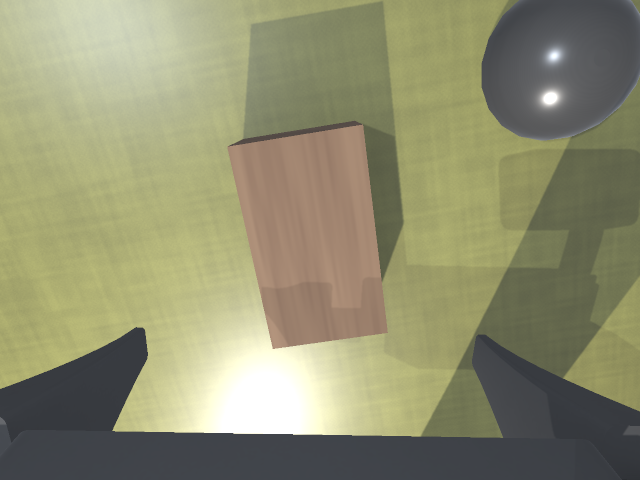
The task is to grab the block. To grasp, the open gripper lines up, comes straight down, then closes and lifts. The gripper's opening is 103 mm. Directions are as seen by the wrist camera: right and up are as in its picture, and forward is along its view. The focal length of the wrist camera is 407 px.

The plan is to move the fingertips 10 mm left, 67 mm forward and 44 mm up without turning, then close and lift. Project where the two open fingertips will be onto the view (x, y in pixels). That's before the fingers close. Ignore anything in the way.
(186, 214) and (400, 220)

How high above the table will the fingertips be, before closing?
20 mm

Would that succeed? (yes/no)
yes

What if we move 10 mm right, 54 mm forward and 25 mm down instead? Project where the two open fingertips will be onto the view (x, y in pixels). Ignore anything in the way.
(220, 368) and (451, 373)

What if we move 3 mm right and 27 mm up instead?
(157, 255) and (484, 263)

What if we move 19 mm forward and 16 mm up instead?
(168, 285) and (454, 292)

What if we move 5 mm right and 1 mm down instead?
(162, 346) and (489, 353)
